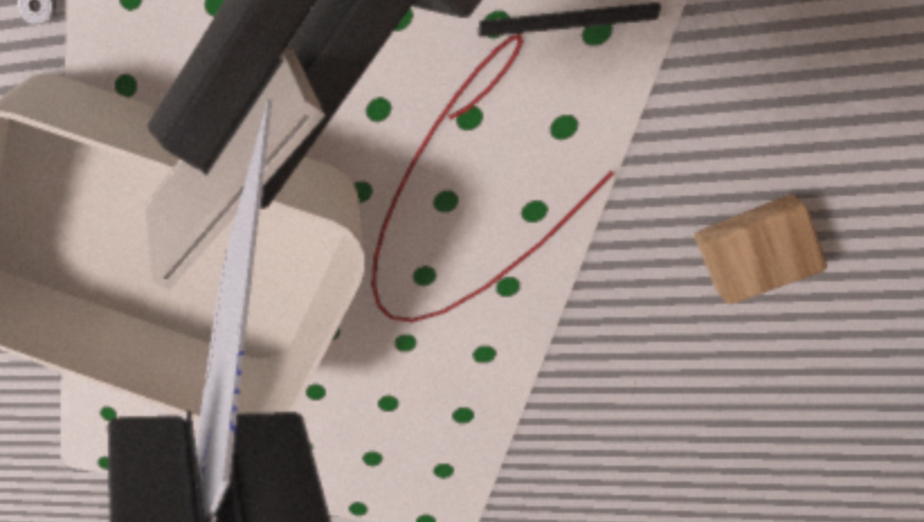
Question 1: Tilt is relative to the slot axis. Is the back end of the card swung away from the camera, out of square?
Yes

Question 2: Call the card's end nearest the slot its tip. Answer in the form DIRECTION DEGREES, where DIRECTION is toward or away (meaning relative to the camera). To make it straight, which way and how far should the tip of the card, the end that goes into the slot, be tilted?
away 10

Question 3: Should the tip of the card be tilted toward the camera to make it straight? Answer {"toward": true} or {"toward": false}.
{"toward": false}

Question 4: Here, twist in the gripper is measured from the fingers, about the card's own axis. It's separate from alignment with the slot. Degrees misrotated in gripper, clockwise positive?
+5°

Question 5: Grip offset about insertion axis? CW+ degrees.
+5°

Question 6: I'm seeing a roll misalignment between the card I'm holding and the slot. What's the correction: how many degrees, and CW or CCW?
29° CW

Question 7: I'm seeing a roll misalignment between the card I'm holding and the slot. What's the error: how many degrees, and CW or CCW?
29° CCW

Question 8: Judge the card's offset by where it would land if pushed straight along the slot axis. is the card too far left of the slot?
no

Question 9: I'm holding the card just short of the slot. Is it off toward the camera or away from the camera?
It's off toward the camera.

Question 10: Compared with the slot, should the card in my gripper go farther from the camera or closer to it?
It should go farther from the camera.

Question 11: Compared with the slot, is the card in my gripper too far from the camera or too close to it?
It's too close to the camera.

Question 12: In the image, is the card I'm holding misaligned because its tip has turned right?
Yes
